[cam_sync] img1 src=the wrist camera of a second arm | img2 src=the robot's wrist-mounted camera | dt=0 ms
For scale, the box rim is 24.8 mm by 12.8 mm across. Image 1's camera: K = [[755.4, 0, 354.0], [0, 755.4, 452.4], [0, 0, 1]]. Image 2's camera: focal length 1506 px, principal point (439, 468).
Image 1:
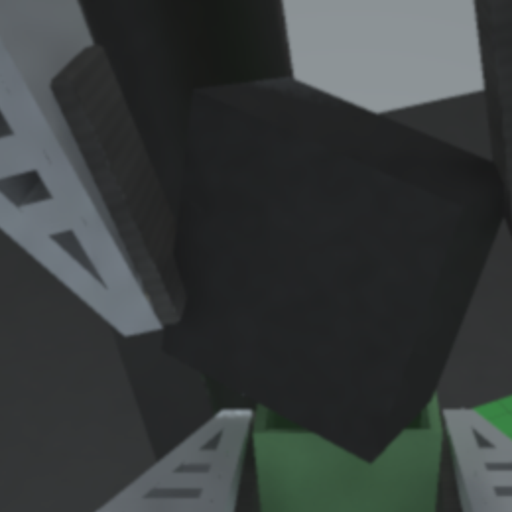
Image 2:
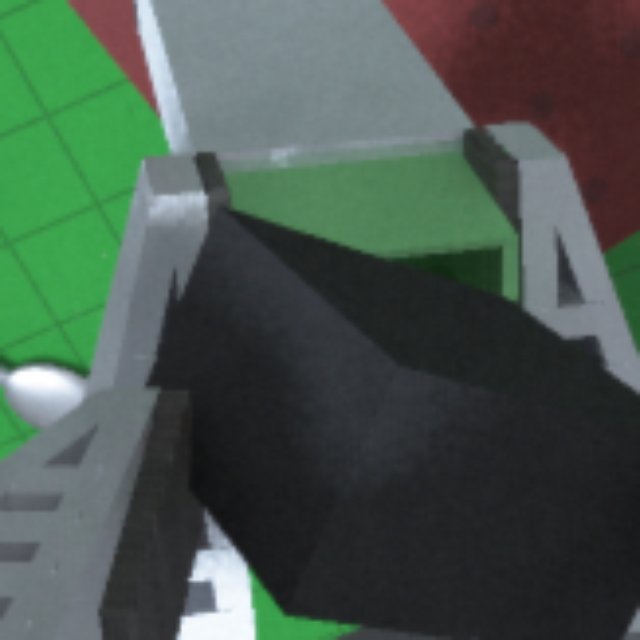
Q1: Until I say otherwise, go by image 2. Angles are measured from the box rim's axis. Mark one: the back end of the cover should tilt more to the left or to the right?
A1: left
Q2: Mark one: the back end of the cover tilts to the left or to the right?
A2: right
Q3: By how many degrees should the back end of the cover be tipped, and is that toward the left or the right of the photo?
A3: 14°, toward the left.
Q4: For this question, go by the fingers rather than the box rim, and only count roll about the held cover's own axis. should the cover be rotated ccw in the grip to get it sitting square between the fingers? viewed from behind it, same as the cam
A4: yes
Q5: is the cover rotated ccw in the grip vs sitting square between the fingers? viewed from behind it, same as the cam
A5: no
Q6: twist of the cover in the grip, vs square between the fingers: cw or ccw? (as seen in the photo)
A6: cw
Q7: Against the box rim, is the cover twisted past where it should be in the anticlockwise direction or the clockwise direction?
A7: clockwise
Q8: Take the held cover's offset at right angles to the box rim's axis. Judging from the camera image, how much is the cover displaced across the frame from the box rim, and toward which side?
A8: 6.0 mm toward the left
